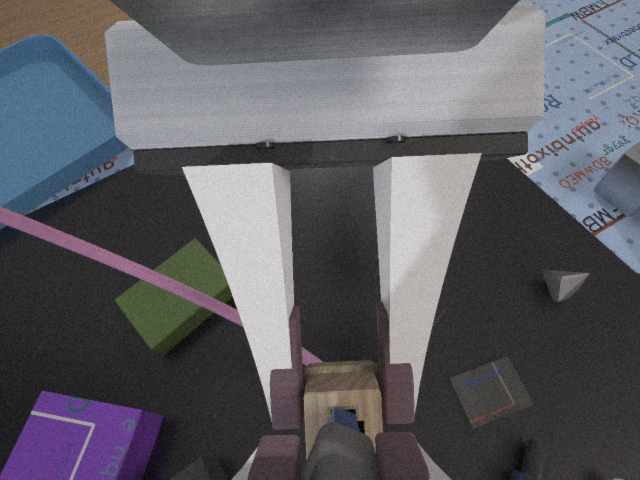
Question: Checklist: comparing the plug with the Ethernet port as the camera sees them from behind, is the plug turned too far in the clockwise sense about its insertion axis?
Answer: Yes
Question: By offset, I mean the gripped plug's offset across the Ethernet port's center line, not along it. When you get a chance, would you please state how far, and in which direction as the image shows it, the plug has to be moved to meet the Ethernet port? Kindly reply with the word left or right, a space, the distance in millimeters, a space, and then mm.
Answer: right 1.8 mm
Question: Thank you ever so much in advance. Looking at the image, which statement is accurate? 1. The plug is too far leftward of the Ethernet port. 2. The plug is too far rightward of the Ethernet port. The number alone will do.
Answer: 1
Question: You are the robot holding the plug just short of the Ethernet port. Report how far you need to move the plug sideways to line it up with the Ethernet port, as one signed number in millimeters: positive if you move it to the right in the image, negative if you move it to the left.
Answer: +1.8 mm
